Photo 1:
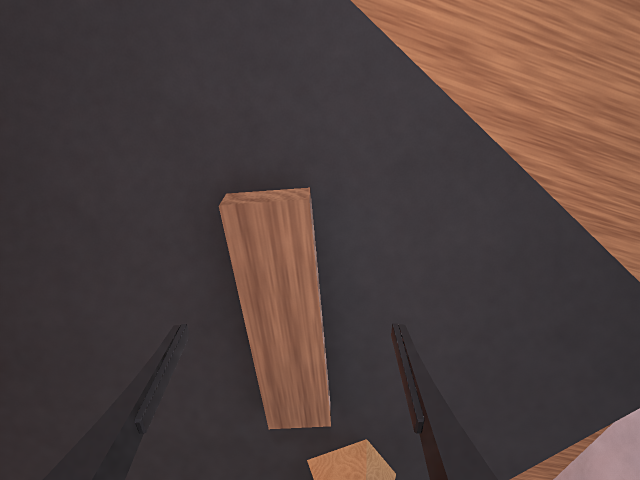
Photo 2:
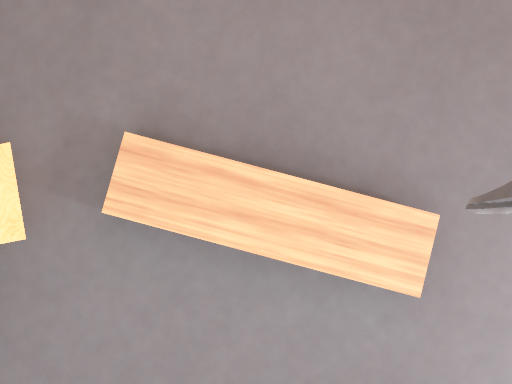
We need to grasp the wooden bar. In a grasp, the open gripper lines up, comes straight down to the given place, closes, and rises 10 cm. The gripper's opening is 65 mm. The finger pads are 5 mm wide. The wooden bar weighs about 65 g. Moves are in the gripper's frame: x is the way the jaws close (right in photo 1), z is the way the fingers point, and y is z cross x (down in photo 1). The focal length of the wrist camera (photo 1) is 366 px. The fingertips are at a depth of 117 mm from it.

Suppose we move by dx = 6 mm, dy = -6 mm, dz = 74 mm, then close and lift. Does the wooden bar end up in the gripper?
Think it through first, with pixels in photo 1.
Open fingertips: (247, 216) and (379, 215)
Their height above the table: 8 mm
Way in: a finger hits the wooden bar at (242, 227).
Answer: No.
